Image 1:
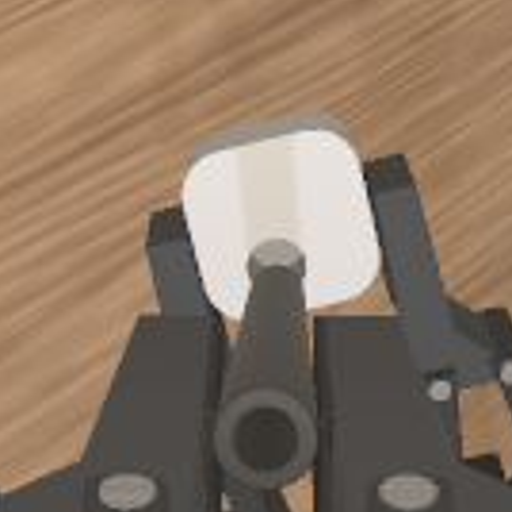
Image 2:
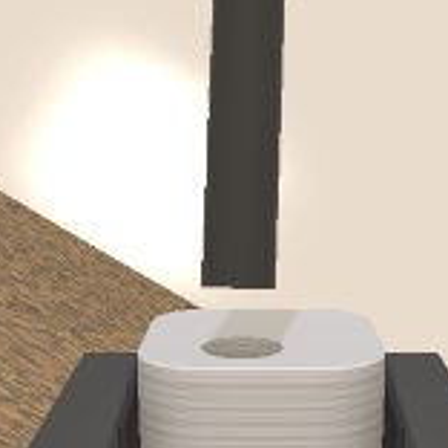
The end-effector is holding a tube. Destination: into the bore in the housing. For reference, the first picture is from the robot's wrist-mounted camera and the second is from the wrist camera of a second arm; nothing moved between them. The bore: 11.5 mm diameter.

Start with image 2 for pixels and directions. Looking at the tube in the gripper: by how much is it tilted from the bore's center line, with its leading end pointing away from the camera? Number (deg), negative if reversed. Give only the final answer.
-11

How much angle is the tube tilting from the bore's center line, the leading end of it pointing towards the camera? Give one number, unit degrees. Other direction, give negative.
11

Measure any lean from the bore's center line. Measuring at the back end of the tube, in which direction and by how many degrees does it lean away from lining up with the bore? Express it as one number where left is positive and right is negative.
-2°

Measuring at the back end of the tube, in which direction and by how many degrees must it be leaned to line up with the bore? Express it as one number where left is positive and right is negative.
+2°

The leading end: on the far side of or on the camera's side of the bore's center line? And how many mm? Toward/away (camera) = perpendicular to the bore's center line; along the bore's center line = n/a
camera's side, 2 mm

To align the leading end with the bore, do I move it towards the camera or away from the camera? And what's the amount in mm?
away, 2 mm
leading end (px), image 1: x=276, y=291
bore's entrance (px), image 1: x=276, y=267
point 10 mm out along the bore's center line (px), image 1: x=276, y=283
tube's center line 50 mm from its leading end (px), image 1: x=273, y=332
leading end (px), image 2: x=238, y=288
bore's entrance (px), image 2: x=242, y=347
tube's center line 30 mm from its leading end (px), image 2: x=246, y=68
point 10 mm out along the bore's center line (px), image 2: x=241, y=276
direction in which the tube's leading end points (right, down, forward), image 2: [-0.04, 1.00, -0.07]
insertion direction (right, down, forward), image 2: [0.00, 0.99, 0.13]
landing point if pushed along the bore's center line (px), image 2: x=238, y=351
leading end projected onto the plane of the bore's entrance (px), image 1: x=276, y=277

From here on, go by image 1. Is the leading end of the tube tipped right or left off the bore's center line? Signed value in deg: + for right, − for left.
1

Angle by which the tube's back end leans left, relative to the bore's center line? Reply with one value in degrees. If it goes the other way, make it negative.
1
